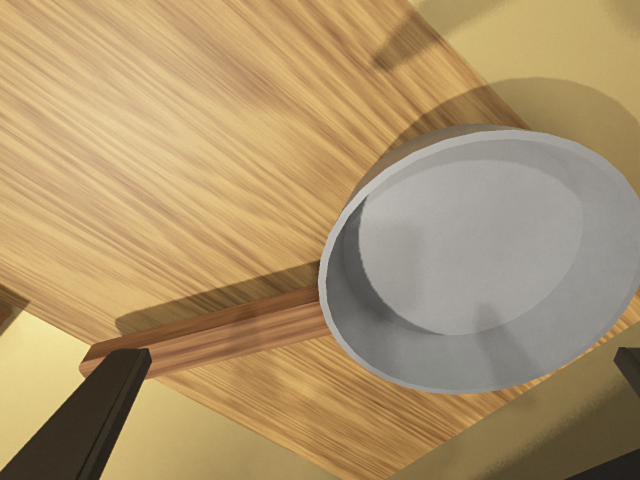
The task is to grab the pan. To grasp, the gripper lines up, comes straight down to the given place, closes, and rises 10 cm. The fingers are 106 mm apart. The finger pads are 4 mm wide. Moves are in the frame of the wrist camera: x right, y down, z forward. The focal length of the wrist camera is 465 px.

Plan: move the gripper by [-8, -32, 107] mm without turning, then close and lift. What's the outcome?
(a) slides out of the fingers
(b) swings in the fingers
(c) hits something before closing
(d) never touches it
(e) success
b

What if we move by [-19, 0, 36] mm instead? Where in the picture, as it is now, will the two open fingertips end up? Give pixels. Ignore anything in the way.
[131, 325] and [478, 324]
